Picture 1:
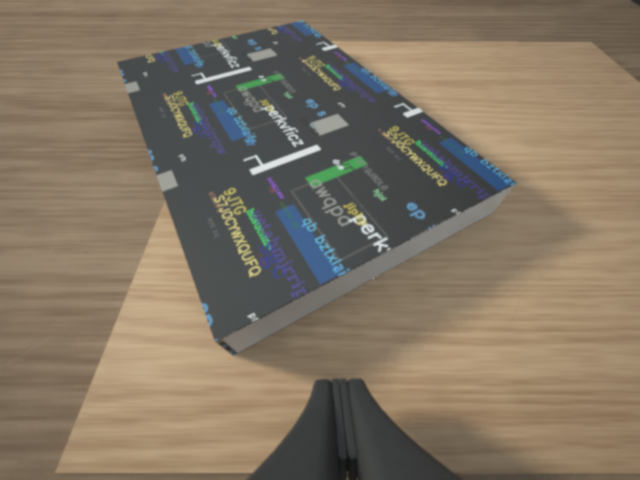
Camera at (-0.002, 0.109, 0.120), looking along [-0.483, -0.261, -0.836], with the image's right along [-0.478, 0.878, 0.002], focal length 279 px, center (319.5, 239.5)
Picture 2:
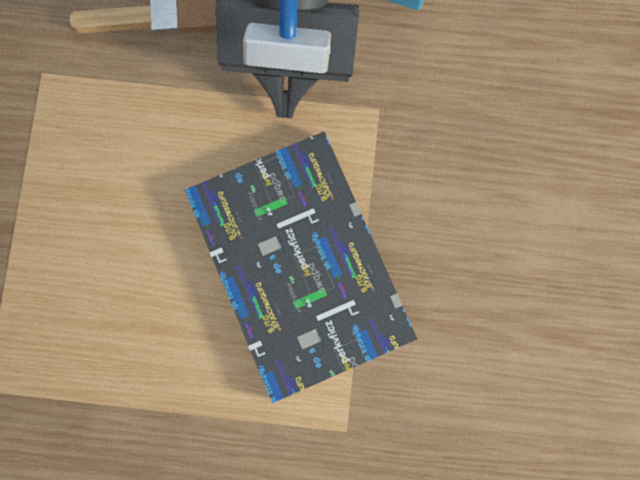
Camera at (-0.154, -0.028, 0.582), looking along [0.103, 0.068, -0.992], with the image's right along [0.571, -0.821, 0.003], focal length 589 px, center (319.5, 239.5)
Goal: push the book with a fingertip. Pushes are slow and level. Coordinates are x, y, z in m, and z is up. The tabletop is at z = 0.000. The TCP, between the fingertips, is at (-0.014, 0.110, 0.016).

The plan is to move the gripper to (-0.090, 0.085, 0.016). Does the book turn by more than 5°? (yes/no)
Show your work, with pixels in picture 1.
The push goes from (339, 387) to (362, 205).
In picture 1, it goes mostly up.
The center of mass is at (280, 128). Projected to the push's height, it's at (279, 122).
The push's line passes right of the center of mass.
Pushing up, right of the center of mass, turns it counterclockwise.
Answer: yes

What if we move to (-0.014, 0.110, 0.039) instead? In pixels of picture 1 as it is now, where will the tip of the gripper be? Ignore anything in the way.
(344, 377)

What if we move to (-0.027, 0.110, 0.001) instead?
(351, 358)

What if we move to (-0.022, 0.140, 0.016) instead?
(434, 412)

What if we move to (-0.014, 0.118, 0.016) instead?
(362, 399)
